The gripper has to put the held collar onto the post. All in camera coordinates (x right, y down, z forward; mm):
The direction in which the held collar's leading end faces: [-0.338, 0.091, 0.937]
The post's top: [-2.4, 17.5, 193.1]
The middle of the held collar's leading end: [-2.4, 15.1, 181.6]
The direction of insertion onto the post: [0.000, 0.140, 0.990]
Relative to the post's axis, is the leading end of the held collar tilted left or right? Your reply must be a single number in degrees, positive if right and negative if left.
-20

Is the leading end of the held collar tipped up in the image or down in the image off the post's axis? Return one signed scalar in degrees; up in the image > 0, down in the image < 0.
+2

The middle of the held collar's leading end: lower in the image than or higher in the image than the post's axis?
Higher
